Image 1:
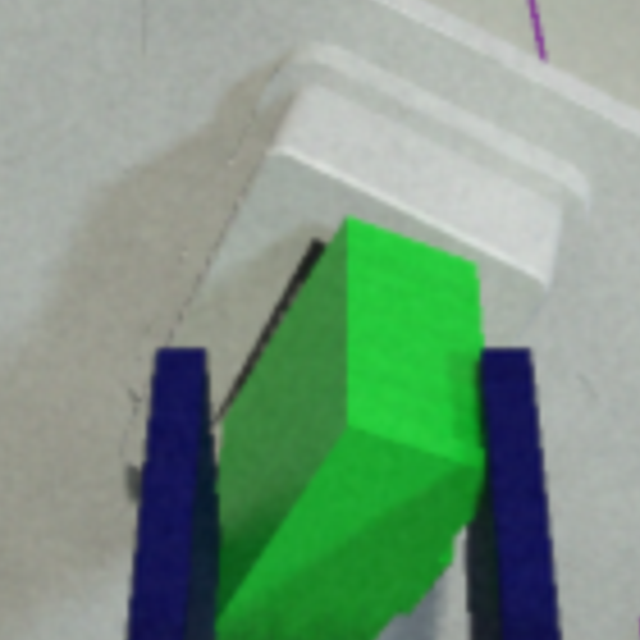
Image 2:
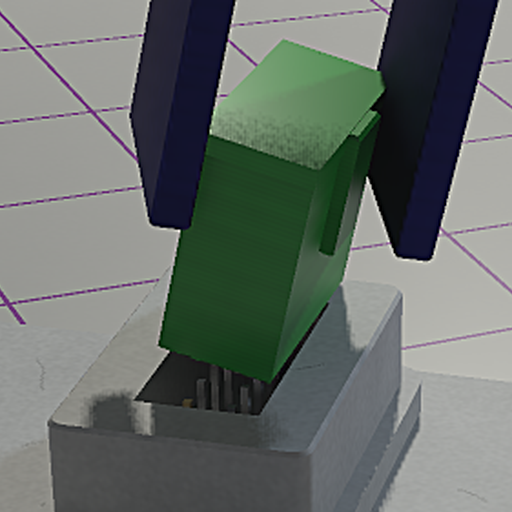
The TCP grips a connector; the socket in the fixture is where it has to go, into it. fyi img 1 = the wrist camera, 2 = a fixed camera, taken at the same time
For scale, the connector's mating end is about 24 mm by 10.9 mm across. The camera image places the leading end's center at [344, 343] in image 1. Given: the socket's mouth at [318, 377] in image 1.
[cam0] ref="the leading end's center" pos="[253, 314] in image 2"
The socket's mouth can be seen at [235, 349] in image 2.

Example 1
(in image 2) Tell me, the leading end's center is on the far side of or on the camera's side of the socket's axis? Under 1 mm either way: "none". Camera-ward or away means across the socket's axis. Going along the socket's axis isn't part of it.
Far side
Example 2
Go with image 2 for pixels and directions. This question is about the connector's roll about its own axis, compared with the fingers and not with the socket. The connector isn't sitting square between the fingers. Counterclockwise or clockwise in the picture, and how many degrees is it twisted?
Clockwise, 25°
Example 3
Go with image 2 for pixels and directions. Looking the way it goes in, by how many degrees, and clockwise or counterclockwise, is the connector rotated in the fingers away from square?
It's rotated 25° clockwise away from square.
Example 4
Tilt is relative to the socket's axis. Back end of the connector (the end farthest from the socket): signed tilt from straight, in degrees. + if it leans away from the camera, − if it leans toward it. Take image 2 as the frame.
-4°
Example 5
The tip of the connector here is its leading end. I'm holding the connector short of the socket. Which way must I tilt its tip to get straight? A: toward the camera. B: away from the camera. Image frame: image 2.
A
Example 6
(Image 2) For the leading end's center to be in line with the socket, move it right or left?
Left
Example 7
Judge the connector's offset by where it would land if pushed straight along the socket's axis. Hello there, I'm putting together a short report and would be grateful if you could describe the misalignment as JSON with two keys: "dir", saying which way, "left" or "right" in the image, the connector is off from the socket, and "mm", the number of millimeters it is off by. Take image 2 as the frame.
{"dir": "right", "mm": 1.8}
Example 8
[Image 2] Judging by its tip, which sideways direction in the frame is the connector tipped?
Left
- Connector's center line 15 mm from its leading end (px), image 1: [344, 483]
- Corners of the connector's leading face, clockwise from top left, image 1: [346, 212], [477, 260], [342, 458], [222, 420]
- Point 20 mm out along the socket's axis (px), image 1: [261, 545]
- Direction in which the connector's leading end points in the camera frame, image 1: [0.00, -0.76, 0.66]
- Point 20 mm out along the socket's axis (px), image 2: [229, 152]
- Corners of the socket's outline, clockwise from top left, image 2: [215, 289], [329, 303], [258, 416], [133, 400]
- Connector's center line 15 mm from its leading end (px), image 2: [283, 176]
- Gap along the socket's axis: 1.3 mm
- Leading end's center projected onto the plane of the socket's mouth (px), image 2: [254, 326]
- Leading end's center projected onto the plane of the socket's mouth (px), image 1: [347, 333]
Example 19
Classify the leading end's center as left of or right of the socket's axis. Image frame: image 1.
Right
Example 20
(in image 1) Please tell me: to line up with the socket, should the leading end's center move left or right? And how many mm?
1.1 mm left
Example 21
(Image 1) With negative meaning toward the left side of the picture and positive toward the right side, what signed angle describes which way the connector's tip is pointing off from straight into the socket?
-12°
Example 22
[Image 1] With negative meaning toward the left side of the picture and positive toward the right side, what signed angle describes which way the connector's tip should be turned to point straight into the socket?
+12°
